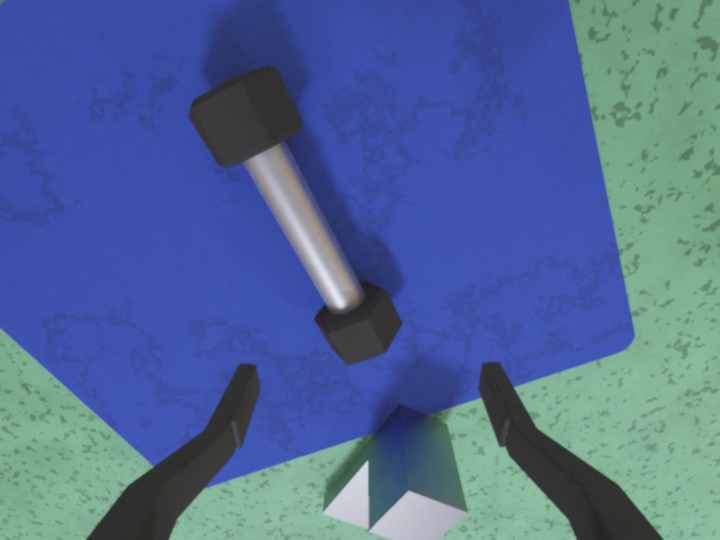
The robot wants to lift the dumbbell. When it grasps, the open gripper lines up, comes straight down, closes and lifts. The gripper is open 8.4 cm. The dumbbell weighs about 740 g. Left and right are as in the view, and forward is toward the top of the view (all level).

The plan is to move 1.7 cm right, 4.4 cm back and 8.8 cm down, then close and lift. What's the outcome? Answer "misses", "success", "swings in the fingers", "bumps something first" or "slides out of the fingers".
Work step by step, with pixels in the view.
Open fingertips: (328, 332) and (459, 331)
Their height above the table: 2.3 cm
Way in: a finger hits the dumbbell at (325, 333).
Answer: bumps something first

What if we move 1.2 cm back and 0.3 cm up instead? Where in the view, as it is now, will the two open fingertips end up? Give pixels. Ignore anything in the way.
(260, 406) and (477, 405)

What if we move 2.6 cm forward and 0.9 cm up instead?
(242, 336) and (498, 334)
